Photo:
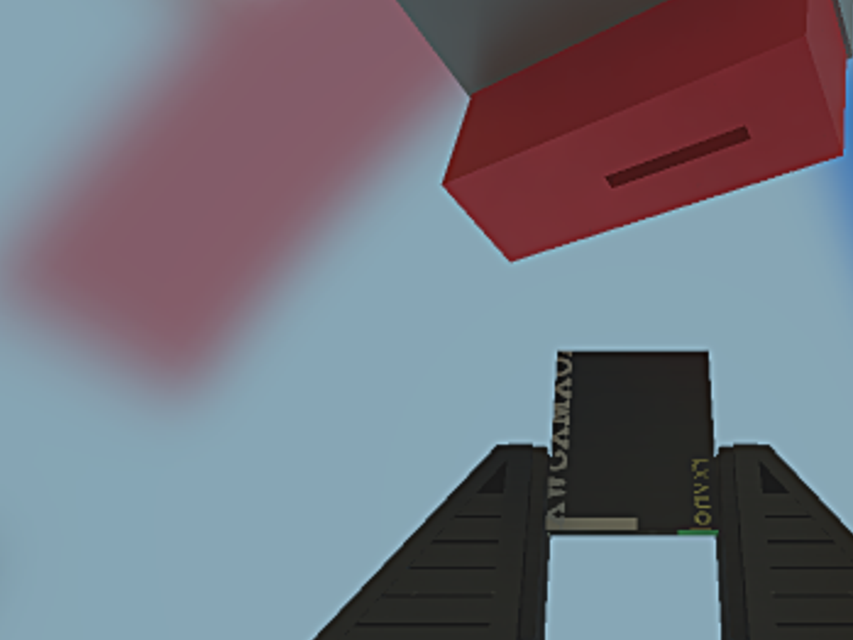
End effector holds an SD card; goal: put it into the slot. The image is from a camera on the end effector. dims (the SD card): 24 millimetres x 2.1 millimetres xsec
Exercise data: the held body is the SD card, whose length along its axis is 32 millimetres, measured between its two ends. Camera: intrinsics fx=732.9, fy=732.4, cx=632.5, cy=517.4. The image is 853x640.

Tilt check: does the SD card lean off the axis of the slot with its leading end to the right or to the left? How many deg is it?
7 deg left

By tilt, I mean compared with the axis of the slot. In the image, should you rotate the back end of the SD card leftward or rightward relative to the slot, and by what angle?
Leftward, 7°

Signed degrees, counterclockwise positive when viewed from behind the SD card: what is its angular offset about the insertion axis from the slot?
-28

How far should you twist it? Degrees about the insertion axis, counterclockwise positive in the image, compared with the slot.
+28

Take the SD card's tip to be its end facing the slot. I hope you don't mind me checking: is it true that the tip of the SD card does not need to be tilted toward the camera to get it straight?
No

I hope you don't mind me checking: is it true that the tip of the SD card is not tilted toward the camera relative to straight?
Yes

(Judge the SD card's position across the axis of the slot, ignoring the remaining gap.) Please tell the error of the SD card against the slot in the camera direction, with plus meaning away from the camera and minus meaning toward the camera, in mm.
+14.5 mm

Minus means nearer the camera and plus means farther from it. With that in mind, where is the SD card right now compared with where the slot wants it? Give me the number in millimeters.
+14.5 mm

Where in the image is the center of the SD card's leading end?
(633, 354)

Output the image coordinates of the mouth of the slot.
(674, 158)

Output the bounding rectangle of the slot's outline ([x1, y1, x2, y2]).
[604, 125, 751, 188]

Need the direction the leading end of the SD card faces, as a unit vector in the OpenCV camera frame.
[0.00, -0.88, 0.47]

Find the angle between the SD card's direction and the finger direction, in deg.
0

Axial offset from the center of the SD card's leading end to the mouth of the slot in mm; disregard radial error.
27.2 mm

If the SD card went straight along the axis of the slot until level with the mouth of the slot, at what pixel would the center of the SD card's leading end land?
(654, 227)
